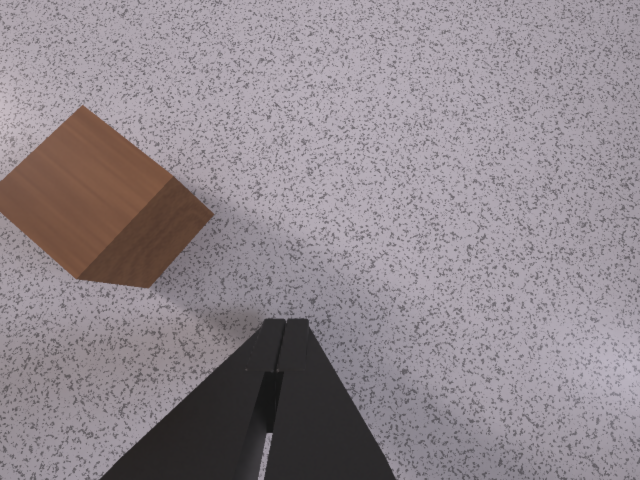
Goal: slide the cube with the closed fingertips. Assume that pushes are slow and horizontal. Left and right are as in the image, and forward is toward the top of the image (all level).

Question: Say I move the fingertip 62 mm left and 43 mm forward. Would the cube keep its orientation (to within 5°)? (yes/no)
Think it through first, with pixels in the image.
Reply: The push goes from (286, 342) to (116, 218).
In the image, it goes mostly left.
The center of mass is at (119, 207). Projected to the push's height, it's at (130, 213).
The push's line passes below the center of mass.
Pushing left, below the center of mass, turns it clockwise.
Answer: no

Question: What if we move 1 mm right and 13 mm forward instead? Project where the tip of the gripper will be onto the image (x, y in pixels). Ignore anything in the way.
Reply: (291, 302)
